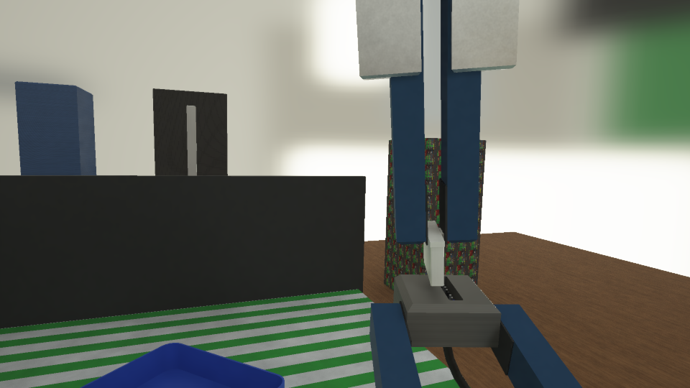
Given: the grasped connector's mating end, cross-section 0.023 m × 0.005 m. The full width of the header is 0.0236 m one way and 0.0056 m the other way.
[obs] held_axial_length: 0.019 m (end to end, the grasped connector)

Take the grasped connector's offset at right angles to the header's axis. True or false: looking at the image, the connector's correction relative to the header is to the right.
True

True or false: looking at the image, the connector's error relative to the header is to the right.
False

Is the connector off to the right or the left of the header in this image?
The left

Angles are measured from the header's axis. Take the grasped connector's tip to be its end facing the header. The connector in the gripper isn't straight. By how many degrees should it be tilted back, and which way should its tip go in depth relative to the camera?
5.8°, tip toward the camera

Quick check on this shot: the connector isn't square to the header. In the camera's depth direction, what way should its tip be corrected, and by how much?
Toward the camera, 5.8°

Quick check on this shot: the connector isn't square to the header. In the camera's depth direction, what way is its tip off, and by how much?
Away from the camera, 5.8°

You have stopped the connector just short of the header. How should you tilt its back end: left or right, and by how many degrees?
Right, 3.5°

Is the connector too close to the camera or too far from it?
Too far

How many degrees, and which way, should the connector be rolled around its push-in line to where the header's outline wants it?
5.4° counterclockwise.

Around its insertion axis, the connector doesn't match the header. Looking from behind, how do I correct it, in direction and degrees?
Counter-clockwise by 5.4°

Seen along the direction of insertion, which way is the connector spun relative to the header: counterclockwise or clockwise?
It's spun clockwise.
